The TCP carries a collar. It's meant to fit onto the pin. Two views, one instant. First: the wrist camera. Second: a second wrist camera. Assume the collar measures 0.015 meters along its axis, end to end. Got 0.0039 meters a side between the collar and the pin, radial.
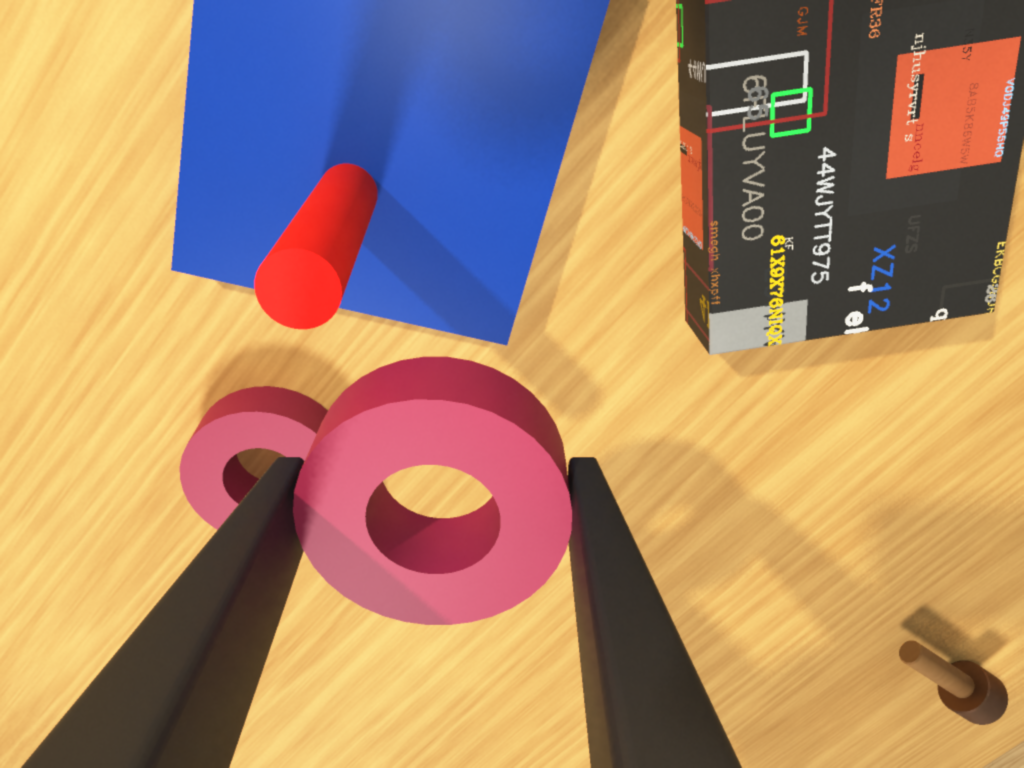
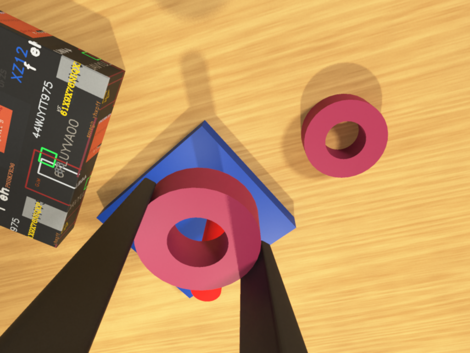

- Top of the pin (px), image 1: (298, 290)
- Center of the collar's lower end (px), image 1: (440, 468)
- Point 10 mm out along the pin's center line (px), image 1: (286, 313)
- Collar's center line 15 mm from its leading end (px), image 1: (433, 521)
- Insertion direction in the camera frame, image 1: [-0.07, -0.45, 0.89]
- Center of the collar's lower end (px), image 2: (201, 218)
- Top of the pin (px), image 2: (205, 289)
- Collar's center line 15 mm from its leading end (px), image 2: (197, 243)
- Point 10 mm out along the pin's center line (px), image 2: (202, 307)
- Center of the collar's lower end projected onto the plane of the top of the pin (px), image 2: (202, 213)
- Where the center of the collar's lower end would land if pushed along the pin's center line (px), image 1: (441, 457)

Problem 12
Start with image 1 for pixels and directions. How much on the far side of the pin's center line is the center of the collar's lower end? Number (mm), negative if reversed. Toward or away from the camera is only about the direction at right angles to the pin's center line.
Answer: +26.1

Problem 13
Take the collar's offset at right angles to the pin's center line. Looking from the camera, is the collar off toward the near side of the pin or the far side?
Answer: Far side

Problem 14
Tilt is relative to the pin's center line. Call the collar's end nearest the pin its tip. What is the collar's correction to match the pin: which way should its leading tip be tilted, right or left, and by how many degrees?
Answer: Left, 4 degrees

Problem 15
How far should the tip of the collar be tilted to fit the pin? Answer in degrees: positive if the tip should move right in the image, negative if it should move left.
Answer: -4°
